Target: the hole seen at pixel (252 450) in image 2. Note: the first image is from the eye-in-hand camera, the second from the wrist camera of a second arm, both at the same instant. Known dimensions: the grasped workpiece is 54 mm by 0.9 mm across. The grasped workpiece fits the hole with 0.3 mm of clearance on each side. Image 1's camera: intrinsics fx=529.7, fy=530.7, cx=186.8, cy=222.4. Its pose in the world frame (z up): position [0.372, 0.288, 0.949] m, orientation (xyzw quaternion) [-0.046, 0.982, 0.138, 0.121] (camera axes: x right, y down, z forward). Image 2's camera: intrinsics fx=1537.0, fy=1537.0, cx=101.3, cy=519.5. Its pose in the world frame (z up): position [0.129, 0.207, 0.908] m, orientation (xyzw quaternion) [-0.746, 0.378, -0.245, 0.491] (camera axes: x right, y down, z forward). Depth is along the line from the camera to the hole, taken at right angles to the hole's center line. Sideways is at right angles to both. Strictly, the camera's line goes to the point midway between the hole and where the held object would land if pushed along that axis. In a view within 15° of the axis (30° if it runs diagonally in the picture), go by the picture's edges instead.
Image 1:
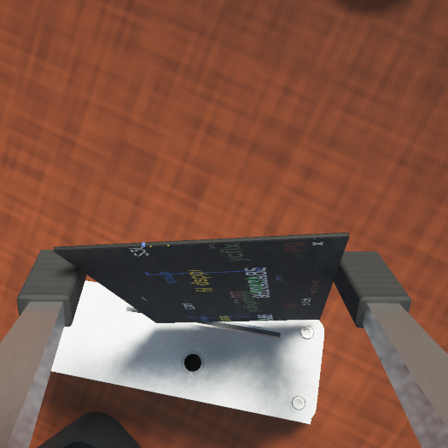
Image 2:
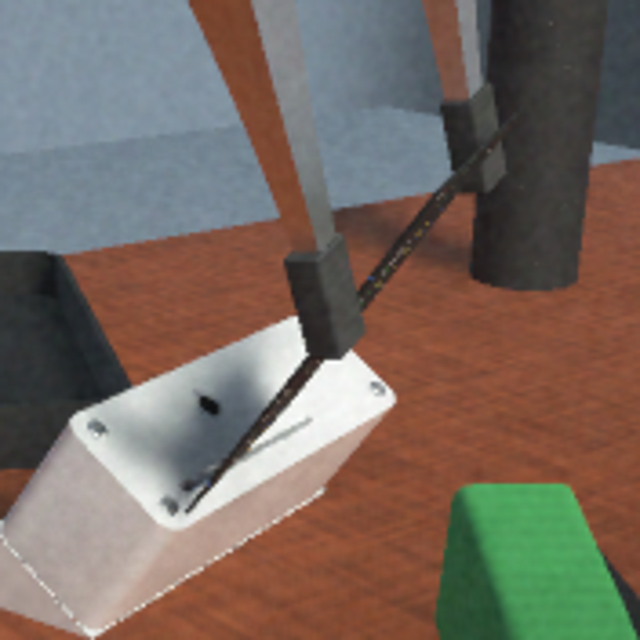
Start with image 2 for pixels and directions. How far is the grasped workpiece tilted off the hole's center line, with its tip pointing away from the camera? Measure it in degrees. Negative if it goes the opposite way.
0.0
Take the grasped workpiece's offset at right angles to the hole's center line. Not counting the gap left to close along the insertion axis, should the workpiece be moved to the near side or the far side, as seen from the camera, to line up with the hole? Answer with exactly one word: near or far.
far
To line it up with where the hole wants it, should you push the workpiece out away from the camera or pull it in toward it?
Push out
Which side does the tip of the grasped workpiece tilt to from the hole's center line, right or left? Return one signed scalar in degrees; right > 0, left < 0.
0.0
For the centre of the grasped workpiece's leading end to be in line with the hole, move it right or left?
right
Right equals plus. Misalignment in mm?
-1.4 mm
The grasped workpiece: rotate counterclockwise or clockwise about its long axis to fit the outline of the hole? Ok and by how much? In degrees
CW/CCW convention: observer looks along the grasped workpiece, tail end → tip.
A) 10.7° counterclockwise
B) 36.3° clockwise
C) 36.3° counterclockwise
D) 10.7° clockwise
D
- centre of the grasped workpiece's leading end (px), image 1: (236, 320)
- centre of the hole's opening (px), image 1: (200, 321)
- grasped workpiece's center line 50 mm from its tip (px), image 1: (218, 286)
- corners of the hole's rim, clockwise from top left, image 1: (128, 306), (277, 331), (277, 336), (127, 310)
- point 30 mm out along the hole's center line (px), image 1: (185, 304)
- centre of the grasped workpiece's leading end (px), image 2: (238, 457)
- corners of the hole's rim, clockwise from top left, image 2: (184, 484), (309, 415), (313, 419), (189, 489)
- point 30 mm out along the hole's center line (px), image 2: (326, 357)
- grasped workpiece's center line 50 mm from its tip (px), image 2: (370, 289)
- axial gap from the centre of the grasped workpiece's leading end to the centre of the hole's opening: 4.9 mm
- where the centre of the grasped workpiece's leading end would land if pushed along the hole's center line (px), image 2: (226, 472)
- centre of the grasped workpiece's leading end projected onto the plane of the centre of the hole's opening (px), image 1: (237, 322)
